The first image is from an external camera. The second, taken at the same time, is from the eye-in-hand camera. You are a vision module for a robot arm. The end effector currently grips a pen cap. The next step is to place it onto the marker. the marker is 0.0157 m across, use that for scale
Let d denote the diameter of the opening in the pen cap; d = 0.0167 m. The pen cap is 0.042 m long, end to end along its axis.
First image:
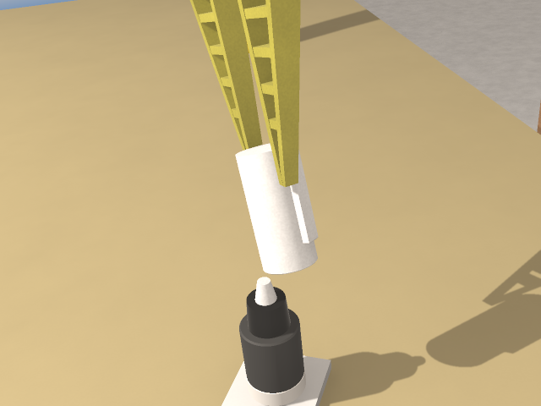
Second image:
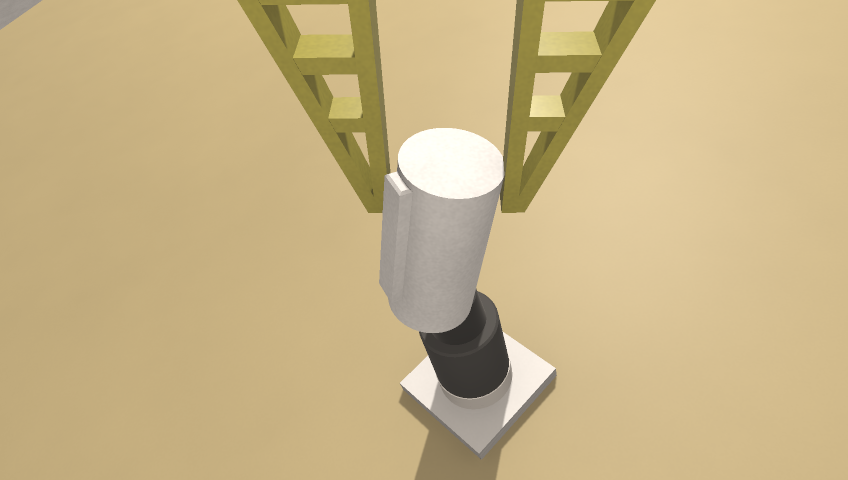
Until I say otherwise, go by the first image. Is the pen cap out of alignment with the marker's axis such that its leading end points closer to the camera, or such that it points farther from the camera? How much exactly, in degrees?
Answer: 16.8 degrees closer
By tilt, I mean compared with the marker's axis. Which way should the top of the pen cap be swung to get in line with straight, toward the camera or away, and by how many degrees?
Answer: Toward the camera, 16.8°
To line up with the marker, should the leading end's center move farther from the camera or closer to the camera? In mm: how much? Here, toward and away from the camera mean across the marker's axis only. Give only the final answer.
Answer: 1.9 mm closer
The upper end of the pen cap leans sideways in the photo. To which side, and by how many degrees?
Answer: Left, 6.6°
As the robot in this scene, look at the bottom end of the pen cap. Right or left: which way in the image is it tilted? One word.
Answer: right
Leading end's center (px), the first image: [290, 263]
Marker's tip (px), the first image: [263, 281]
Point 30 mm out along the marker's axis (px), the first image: [254, 207]
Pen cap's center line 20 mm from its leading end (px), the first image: [277, 209]
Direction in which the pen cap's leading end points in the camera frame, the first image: [0.22, 0.95, 0.21]
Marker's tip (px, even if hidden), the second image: [443, 276]
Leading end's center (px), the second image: [430, 298]
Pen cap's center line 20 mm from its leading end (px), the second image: [439, 240]
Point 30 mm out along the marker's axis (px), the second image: [414, 188]
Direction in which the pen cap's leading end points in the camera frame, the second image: [-0.09, 0.67, 0.73]
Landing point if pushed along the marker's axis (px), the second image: [434, 309]
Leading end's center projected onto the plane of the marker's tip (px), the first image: [291, 274]
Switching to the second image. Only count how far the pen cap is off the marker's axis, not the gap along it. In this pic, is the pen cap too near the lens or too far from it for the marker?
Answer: Too near
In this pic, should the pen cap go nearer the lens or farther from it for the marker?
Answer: Farther
